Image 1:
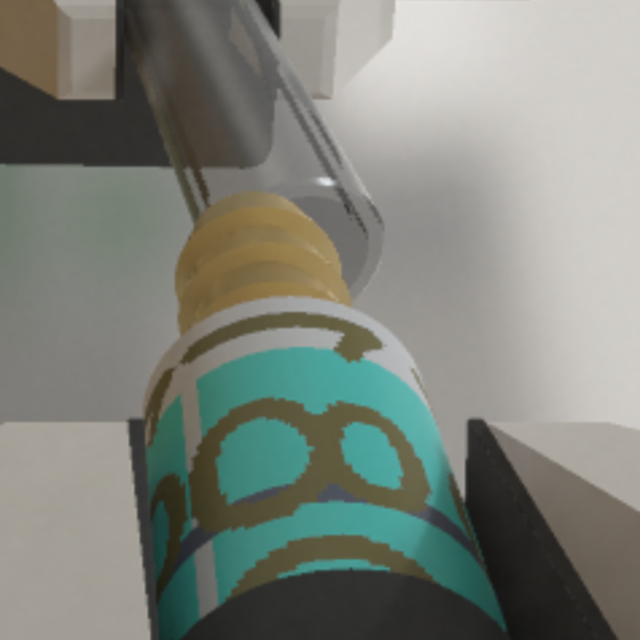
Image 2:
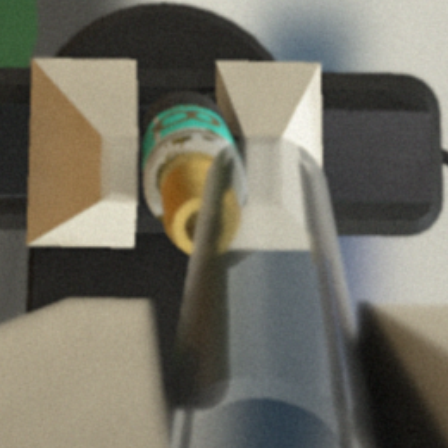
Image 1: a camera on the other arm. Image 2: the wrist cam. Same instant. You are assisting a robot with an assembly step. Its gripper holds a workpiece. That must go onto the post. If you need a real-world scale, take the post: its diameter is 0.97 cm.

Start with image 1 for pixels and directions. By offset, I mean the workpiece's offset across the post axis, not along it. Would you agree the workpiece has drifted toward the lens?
No

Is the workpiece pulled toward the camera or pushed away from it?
pushed

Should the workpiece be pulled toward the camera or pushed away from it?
pulled

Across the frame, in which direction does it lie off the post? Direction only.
right

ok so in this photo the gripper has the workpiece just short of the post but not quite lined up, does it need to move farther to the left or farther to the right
farther to the left

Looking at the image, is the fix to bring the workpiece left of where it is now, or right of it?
The fix is to bring it left.

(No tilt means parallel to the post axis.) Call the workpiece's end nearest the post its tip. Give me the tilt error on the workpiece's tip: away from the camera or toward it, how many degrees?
Away from the camera, 5°

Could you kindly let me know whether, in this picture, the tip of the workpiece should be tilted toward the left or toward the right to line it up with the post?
The tip should be tilted toward the left.

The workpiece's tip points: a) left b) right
b
